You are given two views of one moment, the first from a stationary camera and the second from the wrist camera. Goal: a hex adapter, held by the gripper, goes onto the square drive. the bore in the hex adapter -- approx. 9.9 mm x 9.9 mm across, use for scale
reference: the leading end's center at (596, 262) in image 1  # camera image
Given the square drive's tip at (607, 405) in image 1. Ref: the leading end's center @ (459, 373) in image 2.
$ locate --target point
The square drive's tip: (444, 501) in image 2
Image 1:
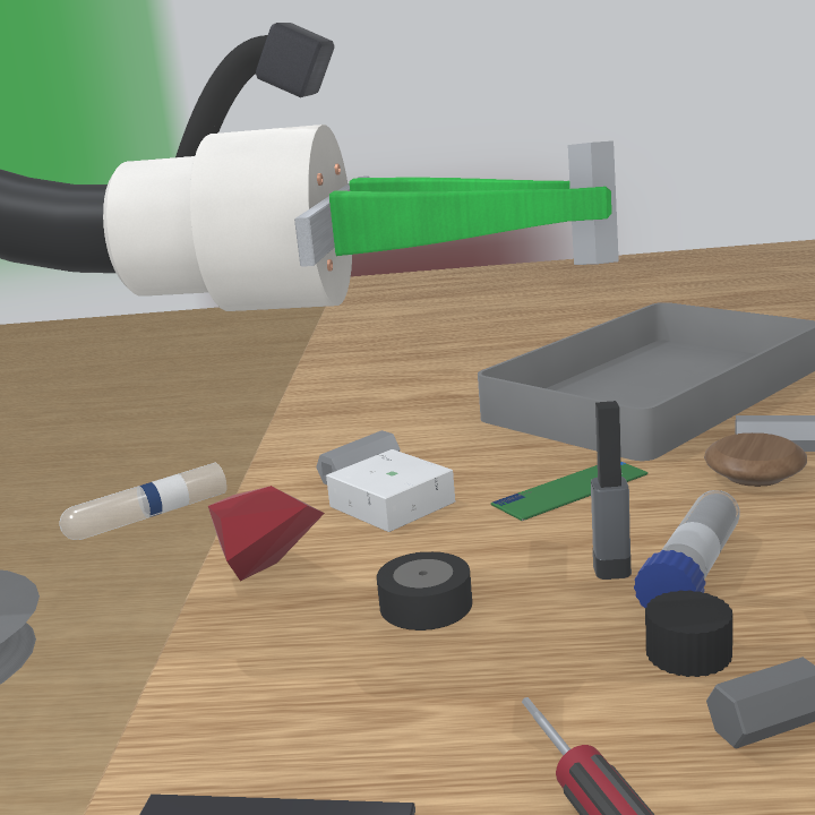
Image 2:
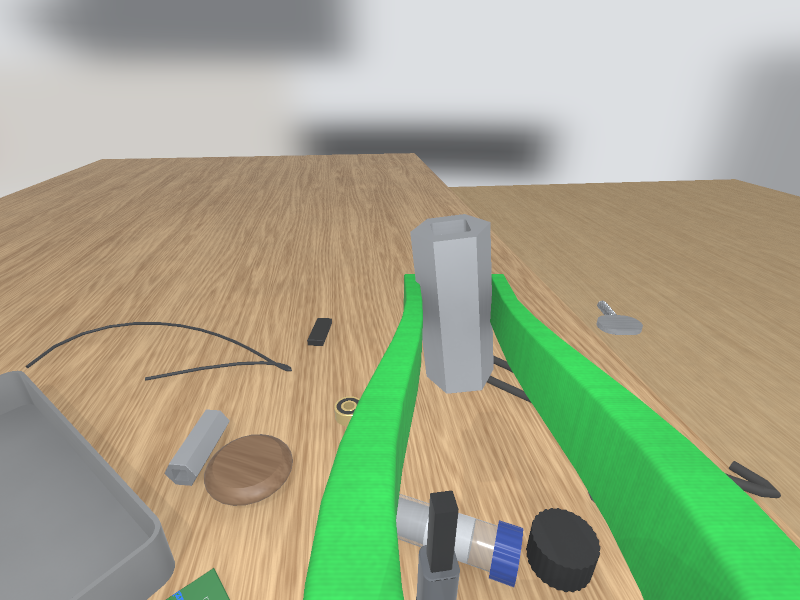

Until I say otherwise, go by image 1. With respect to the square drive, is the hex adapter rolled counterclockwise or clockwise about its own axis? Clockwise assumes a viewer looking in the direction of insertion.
clockwise
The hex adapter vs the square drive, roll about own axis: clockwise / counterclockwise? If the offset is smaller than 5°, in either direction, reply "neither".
clockwise
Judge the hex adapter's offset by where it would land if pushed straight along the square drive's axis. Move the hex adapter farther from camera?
Yes
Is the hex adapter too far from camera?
No
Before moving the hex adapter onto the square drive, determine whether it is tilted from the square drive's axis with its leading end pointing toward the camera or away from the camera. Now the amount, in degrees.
toward, 7°
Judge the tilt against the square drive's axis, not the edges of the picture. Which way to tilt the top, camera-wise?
Toward the camera.
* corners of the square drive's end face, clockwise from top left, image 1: (594, 402), (616, 400), (619, 407), (598, 409)
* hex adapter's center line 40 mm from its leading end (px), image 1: (591, 166)
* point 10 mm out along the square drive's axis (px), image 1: (606, 383)
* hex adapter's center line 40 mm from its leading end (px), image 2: (452, 259)
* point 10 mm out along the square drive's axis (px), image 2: (445, 484)
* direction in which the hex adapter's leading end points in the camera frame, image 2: [0.13, 0.87, 0.47]
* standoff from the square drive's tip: 65 mm
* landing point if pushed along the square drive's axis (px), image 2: (447, 508)
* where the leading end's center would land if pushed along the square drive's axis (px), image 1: (600, 406)
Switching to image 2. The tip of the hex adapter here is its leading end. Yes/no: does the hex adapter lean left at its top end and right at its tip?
yes
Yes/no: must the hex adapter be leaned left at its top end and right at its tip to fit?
no
